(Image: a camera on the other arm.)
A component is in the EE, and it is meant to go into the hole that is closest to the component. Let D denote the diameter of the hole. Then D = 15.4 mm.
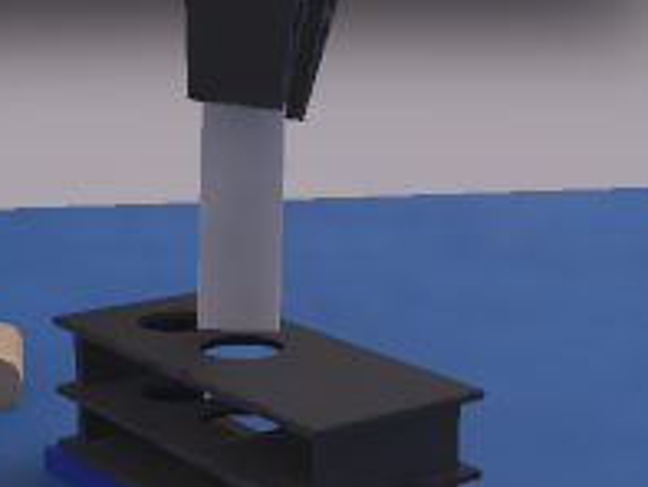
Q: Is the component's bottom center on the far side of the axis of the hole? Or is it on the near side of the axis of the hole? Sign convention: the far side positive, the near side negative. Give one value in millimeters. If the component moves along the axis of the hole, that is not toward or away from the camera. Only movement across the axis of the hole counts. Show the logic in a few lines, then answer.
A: Bottom at (238, 328), hole at (241, 347)
Gap along the axis ≈ 2.9 mm
Pushed straight in, it lands at (238, 344)
Its miss has a component of 3.0 px to the far side
Scale that way ≈ 1.51 px/mm
Offset = 3.0 / 1.51 = 2.0 mm
Answer: 2.0

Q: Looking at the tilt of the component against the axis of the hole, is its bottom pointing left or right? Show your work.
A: Bottom at (238, 328)
30 mm back along its center line: (242, 164)
If it were straight, that would be at (236, 166)
The difference has a component of 5.6 px right
At about 5.55 px/mm, that's 5.6 / 5.55 = 1.0 mm
Its top leans asin(1.0 / 30) = 2° that way, so its bottom points left
Answer: Left

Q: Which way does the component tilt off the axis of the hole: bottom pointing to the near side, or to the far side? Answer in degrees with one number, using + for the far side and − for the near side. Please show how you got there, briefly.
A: If it were straight, the component would be seen about 75° from end-on
It's seen about 88° from end-on
Its top leans 88 - 75 = 13° to the far side, so its bottom points to the near side
Answer: -13
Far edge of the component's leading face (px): (237, 326)
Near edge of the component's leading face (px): (238, 330)
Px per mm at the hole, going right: 5.5
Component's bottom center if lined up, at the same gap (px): (241, 331)
